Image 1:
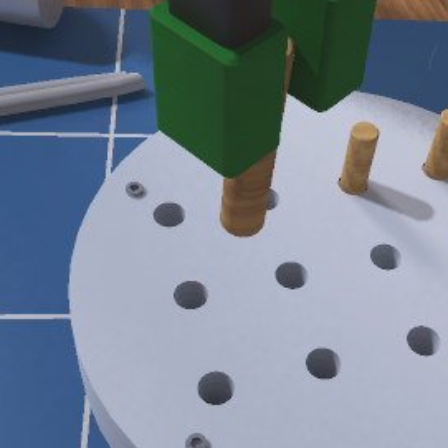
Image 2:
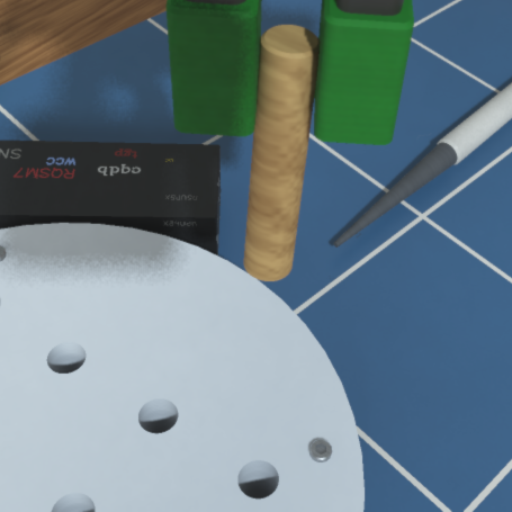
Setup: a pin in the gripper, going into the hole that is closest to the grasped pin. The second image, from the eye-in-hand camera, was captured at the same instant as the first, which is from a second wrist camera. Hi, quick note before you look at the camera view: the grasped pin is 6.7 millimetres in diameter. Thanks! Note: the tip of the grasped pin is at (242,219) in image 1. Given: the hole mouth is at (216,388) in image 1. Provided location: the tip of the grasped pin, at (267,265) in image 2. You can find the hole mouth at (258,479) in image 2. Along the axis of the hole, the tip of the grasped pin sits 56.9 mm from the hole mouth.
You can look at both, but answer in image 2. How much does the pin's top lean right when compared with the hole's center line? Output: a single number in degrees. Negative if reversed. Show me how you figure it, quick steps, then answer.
Bottom at (267,265)
30 mm back along its center line: (286,83)
If it were straight, that would be at (275,93)
The difference has a component of 10.4 px right
At about 8.83 px/mm, that's 10.4 / 8.83 = 1.2 mm
Its top leans asin(1.2 / 30) = 2° that way, so its bottom points left
Final answer: 2
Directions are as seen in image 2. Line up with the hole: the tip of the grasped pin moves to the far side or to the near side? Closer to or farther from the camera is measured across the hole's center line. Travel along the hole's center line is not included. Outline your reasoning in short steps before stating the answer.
Image 2: bottom at (267,265), hole at (258,479)
Image 1: bottom at (242,219), hole at (216,388)
Let g be the gap along the axis, d the offset away from image 2's camera, and s the offset to the right in image 2
s ≈ -0.1 mm
In image 2 it looks 28.0 mm out along the axis: 0.45 g + 0.89 d = 28.0
In image 1 it looks 24.6 mm out along the axis: 0.46 g - 0.58 d - 0.67 s = 24.6
Solving: g = 56.8 mm, d = 2.7 mm
Final answer: Near side
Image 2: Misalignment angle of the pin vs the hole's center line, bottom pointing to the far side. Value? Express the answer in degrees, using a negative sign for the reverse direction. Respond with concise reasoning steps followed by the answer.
If it were straight, the pin would be seen about 40° from end-on
It's seen about 44° from end-on
Its top leans 44 - 40 = 4° to the far side, so its bottom points to the near side
Final answer: -4
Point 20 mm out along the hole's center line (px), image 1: (219,336)
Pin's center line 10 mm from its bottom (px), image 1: (247,179)
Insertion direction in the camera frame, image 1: [-0.11, 0.64, 0.76]
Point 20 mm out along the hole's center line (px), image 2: (261,422)
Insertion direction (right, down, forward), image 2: [-0.08, 0.69, 0.72]
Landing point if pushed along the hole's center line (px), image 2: (258,464)
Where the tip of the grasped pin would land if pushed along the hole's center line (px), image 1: (226,396)
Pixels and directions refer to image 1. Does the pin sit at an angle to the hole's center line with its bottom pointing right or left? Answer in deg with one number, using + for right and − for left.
-2
